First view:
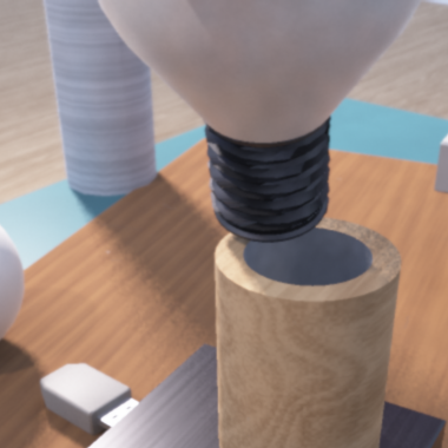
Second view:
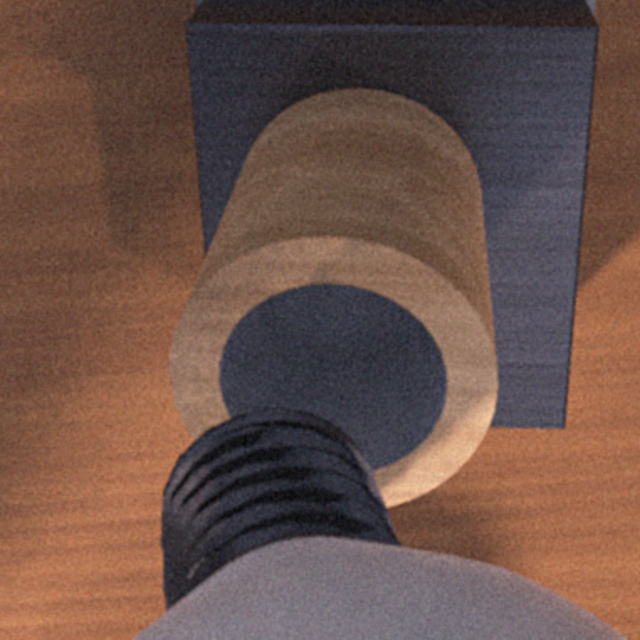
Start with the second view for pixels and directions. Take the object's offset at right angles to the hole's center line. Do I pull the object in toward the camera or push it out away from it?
Pull it in toward the camera, 14 mm.

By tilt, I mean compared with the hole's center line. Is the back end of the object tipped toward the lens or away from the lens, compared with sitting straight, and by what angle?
Toward the lens, 8.2°

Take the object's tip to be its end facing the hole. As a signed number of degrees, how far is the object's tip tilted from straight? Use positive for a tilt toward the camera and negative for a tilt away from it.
-8.2°

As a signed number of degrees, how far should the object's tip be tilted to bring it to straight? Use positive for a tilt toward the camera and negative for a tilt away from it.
+8.2°

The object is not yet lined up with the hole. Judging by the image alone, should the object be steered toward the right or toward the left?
Toward the right

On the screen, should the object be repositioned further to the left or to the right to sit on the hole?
It should be repositioned further to the right.

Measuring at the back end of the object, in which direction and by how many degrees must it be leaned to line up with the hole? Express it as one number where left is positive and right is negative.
+14.3°

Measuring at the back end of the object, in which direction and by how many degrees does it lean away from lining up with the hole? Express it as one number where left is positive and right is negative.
-14.3°
